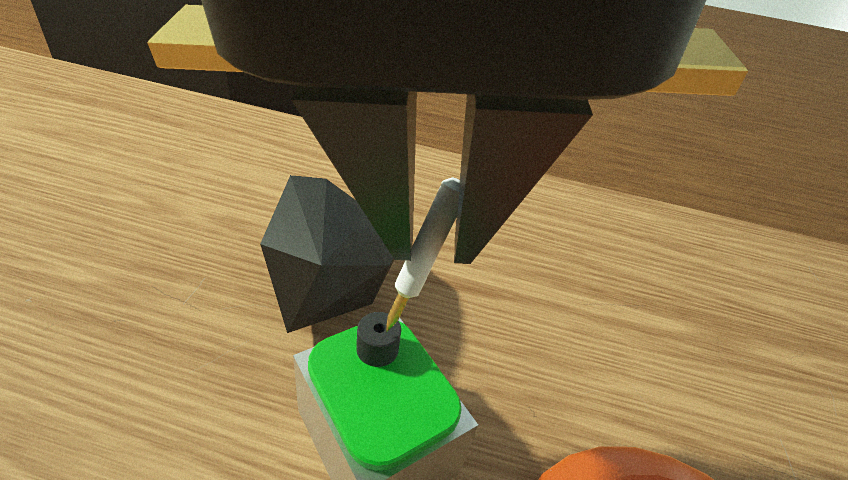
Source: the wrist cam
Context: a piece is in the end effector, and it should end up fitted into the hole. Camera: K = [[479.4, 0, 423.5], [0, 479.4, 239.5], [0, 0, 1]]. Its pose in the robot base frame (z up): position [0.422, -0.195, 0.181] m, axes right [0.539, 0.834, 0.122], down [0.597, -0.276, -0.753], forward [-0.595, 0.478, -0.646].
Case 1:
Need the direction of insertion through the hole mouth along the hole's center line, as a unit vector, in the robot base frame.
[0.00, 0.00, -1.00]

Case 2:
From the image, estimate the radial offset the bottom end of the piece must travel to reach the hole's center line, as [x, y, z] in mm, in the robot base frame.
[-3.8, -0.4, 0.0]

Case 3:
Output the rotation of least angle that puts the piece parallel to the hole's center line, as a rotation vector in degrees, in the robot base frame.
[24, 6, 0]

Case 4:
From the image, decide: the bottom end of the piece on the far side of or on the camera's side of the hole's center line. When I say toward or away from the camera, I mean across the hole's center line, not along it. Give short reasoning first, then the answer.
Leading end at [386, 331], hole at [379, 327]
Gap along the axis ≈ 2.1 mm
Pushed straight in, it lands at [386, 335]
Its miss has a component of 7.1 px towards the camera
Scale that way ≈ 2.4 px/mm
Offset = 7.1 / 2.4 = 3.0 mm
Final answer: Camera's side

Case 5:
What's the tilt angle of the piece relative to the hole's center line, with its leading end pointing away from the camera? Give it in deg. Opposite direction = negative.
-19

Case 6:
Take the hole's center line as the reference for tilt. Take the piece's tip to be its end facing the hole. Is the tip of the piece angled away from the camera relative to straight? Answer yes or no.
no

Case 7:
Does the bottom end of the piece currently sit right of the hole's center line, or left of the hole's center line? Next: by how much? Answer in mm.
Right, 2.4 mm

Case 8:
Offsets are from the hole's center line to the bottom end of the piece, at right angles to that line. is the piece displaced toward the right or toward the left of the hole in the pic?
toward the right

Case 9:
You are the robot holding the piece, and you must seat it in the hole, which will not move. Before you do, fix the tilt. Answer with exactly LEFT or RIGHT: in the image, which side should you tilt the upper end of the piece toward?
LEFT

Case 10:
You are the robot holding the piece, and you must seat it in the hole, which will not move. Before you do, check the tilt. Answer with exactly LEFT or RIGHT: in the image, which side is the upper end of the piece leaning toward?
RIGHT

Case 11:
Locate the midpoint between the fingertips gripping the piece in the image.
[433, 251]

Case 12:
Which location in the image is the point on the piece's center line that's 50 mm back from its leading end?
[450, 196]

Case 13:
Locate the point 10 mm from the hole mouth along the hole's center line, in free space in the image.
[381, 308]

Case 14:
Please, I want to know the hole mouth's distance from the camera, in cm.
16.4 cm

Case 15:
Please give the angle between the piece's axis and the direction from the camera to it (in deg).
59°

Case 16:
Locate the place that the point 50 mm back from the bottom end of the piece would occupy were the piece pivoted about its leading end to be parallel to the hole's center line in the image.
[400, 210]

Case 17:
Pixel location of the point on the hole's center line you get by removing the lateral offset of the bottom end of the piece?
[379, 324]
